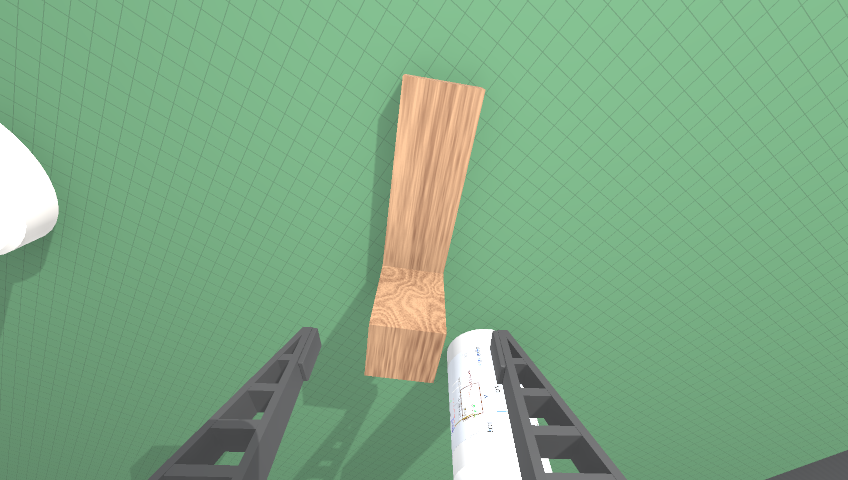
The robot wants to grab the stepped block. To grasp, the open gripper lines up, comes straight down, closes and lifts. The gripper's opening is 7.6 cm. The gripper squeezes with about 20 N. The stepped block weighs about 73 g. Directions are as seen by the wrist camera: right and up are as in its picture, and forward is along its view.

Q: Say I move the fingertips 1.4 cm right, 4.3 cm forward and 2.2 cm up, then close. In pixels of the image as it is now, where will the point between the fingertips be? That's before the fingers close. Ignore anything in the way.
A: (433, 276)

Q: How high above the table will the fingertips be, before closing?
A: 1.6 cm

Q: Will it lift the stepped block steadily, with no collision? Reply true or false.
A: true

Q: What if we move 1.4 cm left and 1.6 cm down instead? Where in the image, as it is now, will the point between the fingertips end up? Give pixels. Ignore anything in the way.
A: (373, 373)

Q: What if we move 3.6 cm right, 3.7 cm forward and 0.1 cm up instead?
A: (473, 315)
